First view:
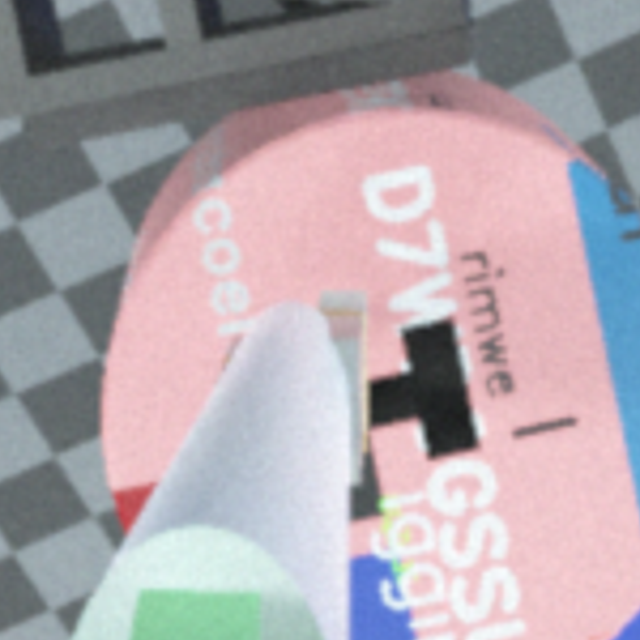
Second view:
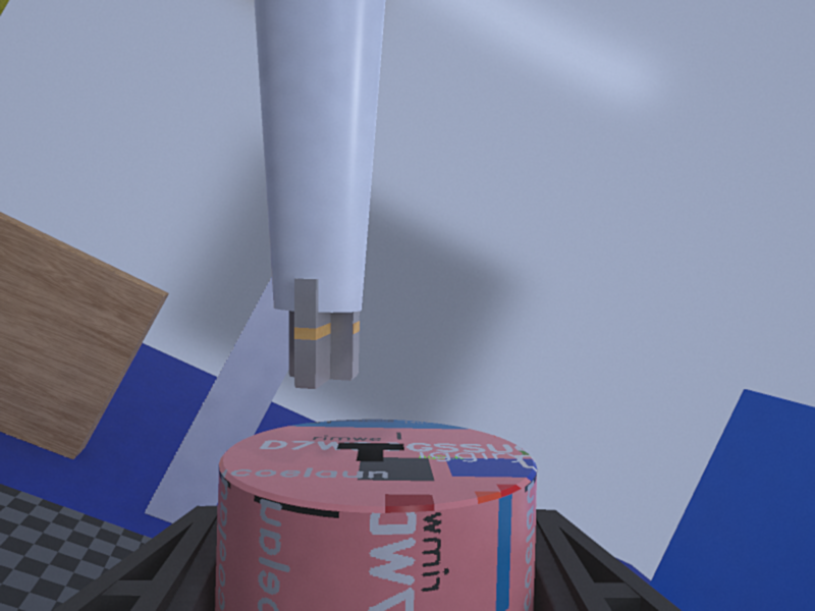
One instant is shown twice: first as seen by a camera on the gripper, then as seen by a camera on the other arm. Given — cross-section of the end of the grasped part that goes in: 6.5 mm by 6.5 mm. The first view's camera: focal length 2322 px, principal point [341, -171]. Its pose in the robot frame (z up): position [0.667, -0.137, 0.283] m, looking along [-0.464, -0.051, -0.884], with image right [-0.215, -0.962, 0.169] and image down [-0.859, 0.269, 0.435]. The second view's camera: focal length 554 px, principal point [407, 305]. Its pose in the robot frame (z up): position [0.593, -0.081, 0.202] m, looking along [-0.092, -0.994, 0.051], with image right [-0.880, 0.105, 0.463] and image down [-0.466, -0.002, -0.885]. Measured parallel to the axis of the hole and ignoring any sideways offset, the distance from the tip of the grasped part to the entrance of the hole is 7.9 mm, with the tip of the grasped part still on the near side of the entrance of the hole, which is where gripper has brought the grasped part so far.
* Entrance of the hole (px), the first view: [400, 397]
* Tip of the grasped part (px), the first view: [300, 354]
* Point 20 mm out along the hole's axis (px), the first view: [432, 515]
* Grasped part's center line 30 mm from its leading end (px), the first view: [248, 563]
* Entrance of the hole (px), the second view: [370, 451]
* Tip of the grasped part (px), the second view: [316, 380]
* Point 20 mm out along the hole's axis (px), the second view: [375, 260]
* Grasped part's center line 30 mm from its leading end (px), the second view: [318, 56]
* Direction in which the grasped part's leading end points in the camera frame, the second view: [-0.02, 1.00, 0.10]
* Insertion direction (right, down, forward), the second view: [-0.03, 1.00, 0.01]
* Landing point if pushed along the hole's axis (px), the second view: [314, 463]
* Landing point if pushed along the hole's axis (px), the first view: [296, 318]

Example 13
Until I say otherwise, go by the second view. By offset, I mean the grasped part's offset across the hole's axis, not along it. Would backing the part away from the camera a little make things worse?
No

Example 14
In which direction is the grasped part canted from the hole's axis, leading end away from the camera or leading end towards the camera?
Away

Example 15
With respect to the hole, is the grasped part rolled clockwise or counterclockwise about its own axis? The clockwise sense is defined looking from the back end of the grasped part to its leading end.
Clockwise

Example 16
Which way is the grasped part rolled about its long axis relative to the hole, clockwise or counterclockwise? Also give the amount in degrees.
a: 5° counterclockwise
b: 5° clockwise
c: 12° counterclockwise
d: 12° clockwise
d

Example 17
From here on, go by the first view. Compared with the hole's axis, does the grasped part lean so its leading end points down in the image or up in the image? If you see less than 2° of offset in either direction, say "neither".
neither

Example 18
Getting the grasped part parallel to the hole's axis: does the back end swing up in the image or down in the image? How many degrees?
Up, 1°
